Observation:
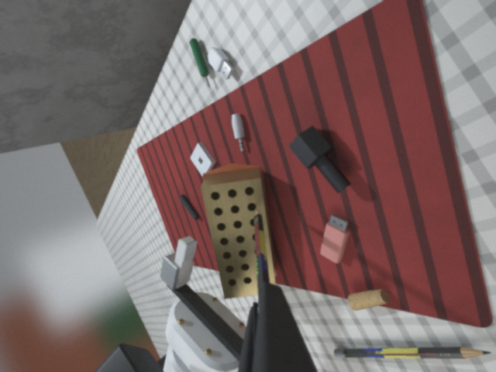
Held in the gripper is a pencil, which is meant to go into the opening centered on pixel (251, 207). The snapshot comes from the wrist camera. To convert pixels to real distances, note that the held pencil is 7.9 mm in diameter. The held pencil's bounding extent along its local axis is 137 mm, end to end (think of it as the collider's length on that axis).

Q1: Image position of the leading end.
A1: [257, 210]
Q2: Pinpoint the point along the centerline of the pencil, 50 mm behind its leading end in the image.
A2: [259, 236]
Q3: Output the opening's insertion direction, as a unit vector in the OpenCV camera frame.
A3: [0.00, -0.31, 0.95]
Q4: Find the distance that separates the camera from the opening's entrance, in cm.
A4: 25.9 cm
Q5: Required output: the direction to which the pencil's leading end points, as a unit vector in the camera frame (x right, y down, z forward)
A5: [0.00, -0.31, 0.95]
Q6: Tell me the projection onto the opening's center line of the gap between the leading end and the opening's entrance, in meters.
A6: 0.003 m
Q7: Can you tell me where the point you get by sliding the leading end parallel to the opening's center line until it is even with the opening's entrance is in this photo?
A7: [257, 208]
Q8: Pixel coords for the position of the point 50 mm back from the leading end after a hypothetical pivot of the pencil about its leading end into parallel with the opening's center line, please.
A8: [259, 236]
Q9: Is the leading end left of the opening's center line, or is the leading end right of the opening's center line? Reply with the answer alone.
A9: Right
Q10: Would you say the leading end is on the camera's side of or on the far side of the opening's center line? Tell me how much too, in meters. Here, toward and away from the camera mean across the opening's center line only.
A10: Far side, 0.002 m
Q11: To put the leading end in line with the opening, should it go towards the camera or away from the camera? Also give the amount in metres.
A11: Towards, 0.002 m
